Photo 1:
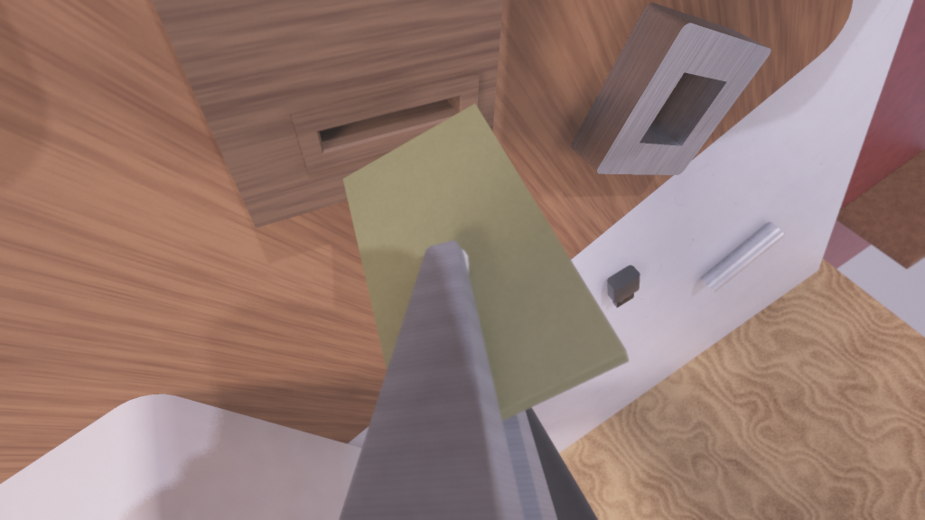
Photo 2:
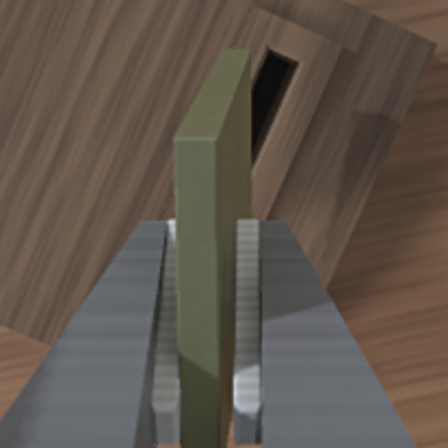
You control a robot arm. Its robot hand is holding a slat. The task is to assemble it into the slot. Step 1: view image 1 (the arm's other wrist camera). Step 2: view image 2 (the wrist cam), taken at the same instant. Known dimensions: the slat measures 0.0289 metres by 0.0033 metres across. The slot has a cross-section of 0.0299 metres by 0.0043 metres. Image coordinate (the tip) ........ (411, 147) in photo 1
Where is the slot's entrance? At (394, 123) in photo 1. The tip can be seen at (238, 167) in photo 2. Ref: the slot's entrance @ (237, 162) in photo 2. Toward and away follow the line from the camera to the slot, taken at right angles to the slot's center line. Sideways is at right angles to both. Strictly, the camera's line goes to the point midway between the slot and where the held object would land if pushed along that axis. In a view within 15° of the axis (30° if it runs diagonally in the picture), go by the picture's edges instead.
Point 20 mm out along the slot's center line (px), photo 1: (434, 181)
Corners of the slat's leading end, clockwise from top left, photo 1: (342, 178), (474, 102), (480, 116), (352, 188)
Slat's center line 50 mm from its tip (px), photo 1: (504, 377)
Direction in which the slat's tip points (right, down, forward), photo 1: [-0.30, -0.73, 0.62]
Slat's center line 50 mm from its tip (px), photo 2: (202, 302)
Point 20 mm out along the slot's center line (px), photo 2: (239, 176)
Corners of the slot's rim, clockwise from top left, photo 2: (269, 48), (300, 62), (207, 273), (177, 260)
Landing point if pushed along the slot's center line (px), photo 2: (237, 162)
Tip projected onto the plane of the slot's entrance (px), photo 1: (394, 123)

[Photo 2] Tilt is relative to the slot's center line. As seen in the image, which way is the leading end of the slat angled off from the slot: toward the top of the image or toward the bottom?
top

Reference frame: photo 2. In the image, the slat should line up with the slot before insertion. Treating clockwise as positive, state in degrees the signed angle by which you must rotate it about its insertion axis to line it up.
+24°

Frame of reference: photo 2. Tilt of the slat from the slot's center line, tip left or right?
Right

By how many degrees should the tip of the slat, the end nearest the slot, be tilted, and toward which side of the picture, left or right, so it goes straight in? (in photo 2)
4° to the left

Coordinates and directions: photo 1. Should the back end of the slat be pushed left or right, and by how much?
Right, 8°
